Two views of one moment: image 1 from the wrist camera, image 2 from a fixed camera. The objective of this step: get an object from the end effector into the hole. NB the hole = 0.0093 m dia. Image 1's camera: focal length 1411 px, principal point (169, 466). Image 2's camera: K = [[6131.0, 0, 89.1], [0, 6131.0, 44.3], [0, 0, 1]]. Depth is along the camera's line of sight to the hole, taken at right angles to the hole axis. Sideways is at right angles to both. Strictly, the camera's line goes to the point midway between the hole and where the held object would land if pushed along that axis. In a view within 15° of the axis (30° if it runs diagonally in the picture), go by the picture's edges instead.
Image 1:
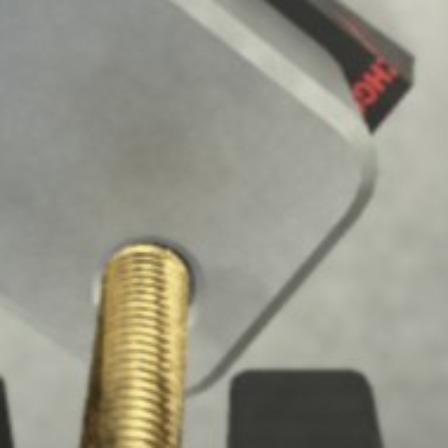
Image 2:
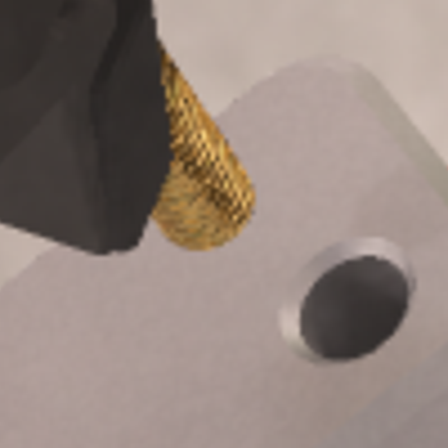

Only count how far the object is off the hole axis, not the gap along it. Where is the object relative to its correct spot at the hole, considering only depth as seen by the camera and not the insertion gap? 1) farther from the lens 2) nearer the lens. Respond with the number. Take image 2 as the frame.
1

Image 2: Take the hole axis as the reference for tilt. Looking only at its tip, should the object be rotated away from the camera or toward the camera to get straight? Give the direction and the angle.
Toward the camera, 9°

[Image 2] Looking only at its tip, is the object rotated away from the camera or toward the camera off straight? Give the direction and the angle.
Away from the camera, 9°

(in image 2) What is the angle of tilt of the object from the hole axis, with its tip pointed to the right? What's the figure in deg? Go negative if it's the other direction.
-4

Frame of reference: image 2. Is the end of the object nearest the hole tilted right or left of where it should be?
left
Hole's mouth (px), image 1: (149, 290)
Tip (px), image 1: (146, 281)
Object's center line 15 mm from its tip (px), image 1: (137, 375)
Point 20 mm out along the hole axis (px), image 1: (146, 375)
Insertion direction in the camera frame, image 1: [0.00, -0.48, 0.87]
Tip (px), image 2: (207, 207)
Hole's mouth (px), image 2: (347, 300)
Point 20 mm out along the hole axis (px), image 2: (233, 164)
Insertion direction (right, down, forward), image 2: [0.45, 0.54, 0.71]
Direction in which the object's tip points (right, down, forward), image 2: [0.33, 0.49, 0.81]
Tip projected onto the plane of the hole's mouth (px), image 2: (281, 294)
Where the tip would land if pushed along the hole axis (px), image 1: (148, 232)
